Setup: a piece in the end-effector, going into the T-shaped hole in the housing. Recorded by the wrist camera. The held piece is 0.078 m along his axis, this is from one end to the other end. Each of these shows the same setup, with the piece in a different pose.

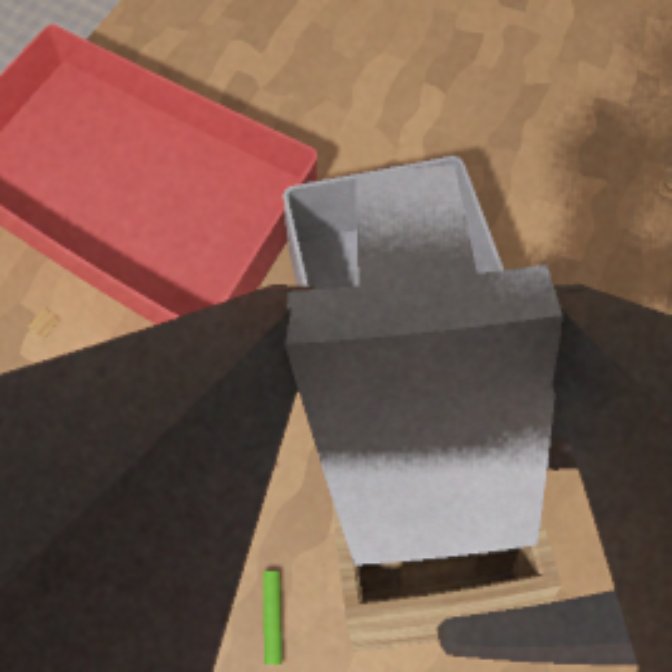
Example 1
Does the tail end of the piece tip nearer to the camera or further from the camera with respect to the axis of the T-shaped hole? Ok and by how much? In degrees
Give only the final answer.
2 degrees further
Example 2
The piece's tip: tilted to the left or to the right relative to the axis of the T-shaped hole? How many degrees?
5 degrees right
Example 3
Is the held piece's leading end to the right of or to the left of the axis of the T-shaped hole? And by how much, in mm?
0.6 mm left
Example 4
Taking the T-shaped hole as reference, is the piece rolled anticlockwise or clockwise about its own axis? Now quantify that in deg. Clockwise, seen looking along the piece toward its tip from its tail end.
4 degrees clockwise
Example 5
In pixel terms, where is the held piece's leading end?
[437, 482]
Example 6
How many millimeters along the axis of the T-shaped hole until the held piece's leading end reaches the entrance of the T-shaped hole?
12.6 mm

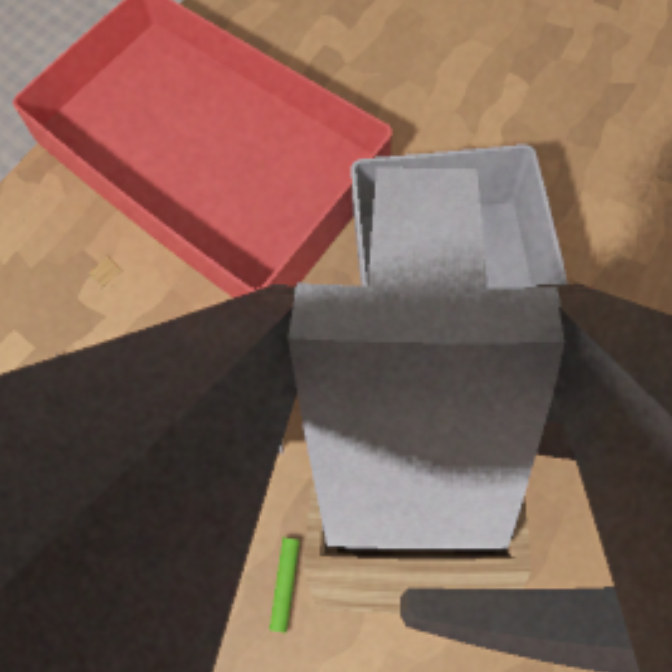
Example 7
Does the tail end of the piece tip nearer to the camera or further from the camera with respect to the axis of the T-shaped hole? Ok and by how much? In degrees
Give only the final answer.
0 degrees
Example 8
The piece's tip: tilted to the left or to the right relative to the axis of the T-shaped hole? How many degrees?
0 degrees
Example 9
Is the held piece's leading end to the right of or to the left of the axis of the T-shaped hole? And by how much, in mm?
0.0 mm
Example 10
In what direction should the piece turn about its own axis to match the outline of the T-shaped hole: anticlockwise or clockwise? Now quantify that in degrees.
0 degrees
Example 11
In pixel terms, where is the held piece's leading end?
[418, 473]
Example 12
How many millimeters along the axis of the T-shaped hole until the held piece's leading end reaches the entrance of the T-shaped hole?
2.1 mm

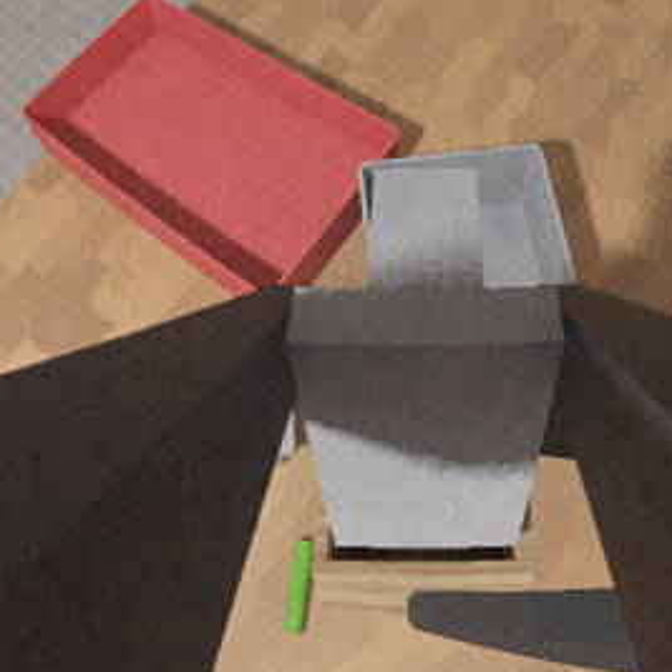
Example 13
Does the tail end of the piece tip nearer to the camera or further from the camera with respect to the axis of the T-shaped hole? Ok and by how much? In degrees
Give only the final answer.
0 degrees
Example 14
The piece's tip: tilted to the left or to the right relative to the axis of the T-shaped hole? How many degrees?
0 degrees
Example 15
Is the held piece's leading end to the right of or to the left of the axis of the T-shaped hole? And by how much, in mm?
0.7 mm right
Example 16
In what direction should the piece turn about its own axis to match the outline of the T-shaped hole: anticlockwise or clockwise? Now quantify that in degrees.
0 degrees
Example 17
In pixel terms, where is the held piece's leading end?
[425, 472]
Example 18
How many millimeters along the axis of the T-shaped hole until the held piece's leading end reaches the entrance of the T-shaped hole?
4.0 mm

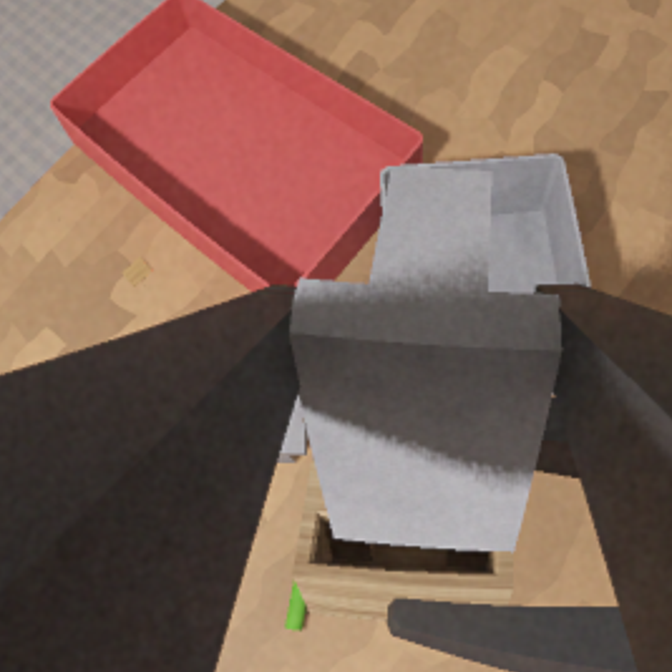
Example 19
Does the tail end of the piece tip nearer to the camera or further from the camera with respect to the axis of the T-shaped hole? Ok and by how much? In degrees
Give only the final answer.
0 degrees
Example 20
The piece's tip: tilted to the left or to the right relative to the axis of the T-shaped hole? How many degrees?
0 degrees
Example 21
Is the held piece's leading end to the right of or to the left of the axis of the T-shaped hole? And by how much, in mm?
5.2 mm right
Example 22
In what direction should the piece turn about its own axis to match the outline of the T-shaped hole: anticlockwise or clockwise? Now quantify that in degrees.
2 degrees anticlockwise
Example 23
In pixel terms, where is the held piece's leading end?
[431, 472]
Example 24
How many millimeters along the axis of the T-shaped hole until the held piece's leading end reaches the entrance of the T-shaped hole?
8.1 mm

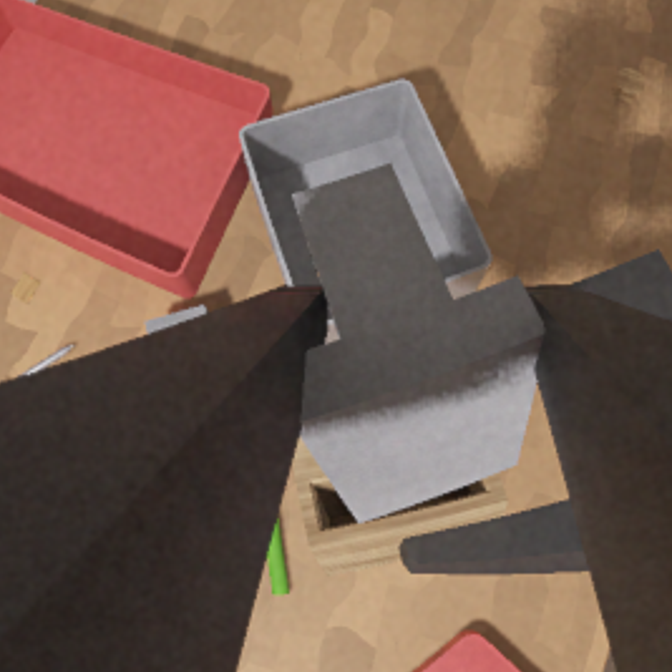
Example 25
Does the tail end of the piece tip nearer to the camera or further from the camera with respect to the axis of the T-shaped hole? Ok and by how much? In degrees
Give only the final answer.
7 degrees nearer
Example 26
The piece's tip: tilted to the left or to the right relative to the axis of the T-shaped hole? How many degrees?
2 degrees right
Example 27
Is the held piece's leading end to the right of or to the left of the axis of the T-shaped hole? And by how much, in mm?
6.4 mm right
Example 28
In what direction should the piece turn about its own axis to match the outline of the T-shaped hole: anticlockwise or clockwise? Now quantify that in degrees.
6 degrees clockwise
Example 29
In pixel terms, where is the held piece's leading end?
[409, 424]
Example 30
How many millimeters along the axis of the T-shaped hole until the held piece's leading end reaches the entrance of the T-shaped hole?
11.6 mm

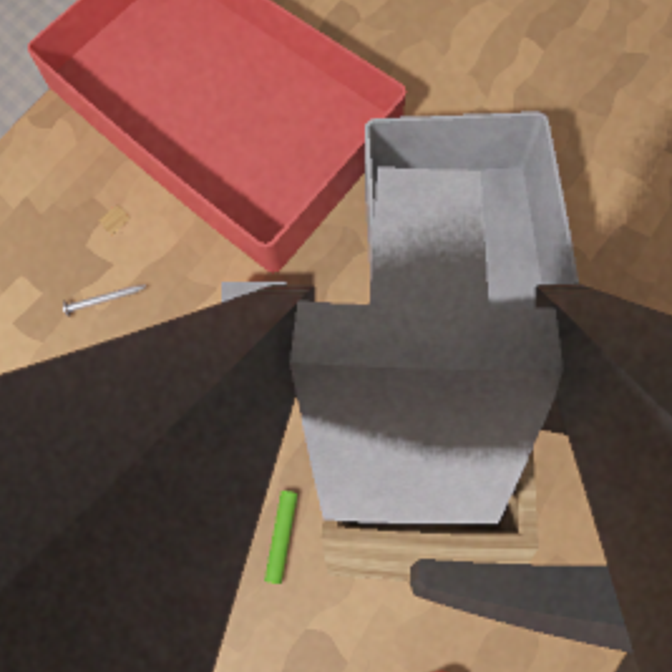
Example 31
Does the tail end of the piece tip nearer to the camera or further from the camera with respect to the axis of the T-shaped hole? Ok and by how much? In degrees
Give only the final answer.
3 degrees nearer
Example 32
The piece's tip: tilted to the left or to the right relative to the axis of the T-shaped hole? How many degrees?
0 degrees
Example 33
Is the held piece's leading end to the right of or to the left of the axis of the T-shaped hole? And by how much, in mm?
5.4 mm left
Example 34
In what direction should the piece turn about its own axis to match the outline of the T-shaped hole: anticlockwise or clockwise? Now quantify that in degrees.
2 degrees clockwise
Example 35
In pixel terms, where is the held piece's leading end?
[411, 447]
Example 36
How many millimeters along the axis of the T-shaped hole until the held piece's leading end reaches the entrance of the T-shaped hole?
4.2 mm

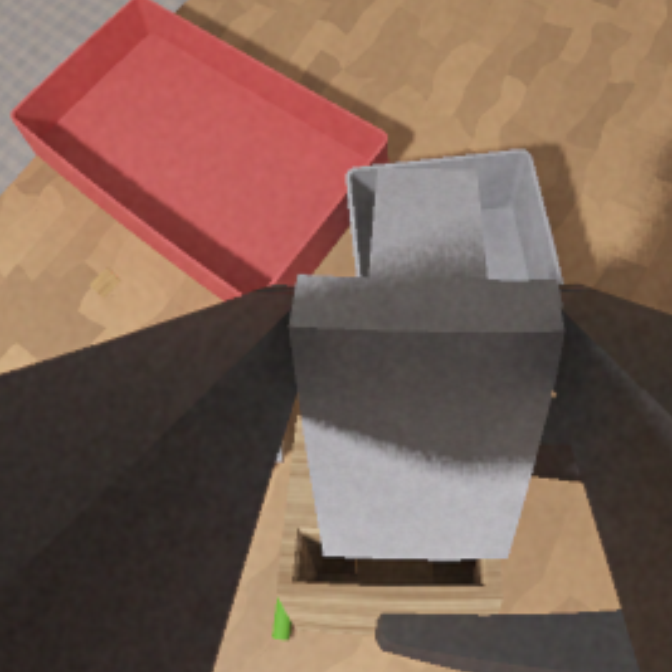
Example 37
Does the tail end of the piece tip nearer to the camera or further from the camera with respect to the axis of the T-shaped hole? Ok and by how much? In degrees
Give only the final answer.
4 degrees further
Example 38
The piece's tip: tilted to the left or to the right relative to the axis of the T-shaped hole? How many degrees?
2 degrees left
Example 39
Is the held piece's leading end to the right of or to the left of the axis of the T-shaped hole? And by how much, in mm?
6.1 mm right
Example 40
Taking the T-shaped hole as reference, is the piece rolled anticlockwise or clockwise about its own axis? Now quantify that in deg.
0 degrees
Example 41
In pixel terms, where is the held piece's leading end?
[416, 484]
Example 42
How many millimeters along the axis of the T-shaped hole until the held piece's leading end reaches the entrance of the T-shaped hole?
6.2 mm

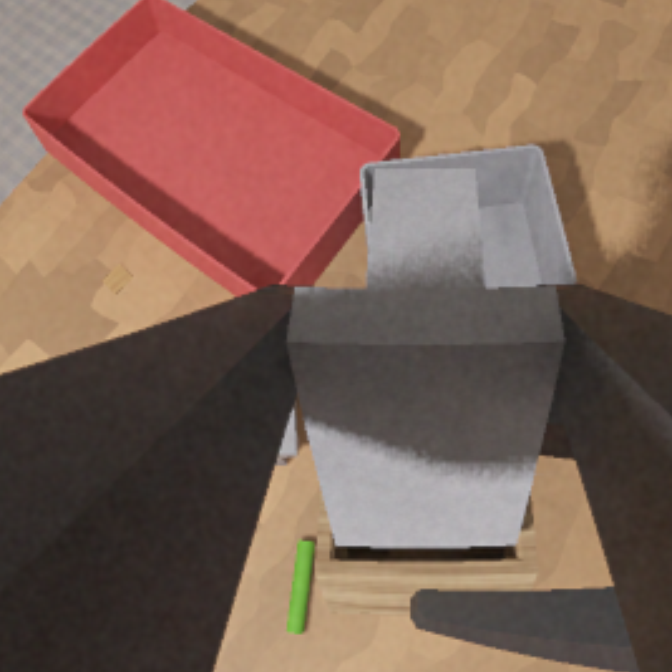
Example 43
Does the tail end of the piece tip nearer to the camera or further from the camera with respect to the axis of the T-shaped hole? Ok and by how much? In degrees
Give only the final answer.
0 degrees
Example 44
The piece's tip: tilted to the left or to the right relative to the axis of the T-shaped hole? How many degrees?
0 degrees
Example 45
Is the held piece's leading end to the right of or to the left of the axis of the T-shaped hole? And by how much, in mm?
0.0 mm
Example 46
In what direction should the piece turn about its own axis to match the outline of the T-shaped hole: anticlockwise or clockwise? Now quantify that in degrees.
0 degrees
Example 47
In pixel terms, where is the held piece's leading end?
[425, 472]
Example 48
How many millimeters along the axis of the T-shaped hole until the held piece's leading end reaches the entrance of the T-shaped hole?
5.1 mm
